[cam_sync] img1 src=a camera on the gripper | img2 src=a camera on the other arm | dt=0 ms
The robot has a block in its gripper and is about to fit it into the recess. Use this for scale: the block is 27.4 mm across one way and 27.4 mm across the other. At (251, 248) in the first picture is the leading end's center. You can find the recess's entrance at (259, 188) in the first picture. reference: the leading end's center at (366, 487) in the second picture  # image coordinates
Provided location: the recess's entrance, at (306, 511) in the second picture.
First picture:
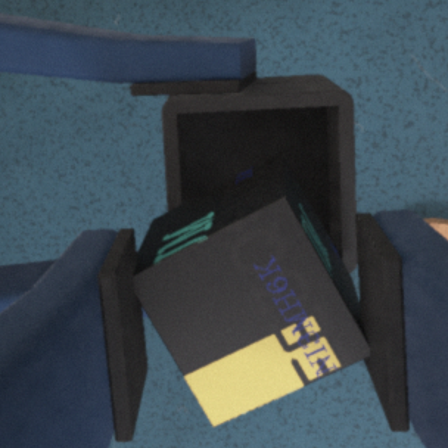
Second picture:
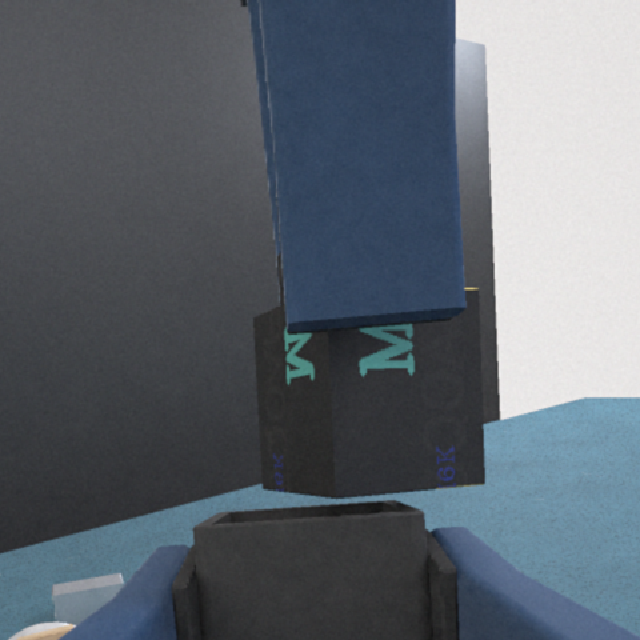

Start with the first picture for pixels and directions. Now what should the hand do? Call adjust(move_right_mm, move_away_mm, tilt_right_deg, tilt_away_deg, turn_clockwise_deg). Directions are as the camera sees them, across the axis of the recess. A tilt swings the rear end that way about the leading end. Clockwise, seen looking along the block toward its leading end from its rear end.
adjust(3.1, -10.4, 3, -1, 26)
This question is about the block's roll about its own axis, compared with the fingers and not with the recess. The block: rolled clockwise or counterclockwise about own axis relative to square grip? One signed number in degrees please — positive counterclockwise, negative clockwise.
25
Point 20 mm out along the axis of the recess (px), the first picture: (265, 215)
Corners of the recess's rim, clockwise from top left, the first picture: (176, 113), (338, 105), (342, 261), (185, 266)
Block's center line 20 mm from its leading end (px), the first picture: (249, 288)
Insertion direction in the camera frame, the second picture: [0.08, 1.00, 0.01]
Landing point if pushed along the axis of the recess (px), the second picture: (368, 508)
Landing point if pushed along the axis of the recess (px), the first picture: (251, 242)
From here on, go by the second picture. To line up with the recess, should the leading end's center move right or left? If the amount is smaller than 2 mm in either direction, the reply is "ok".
Left
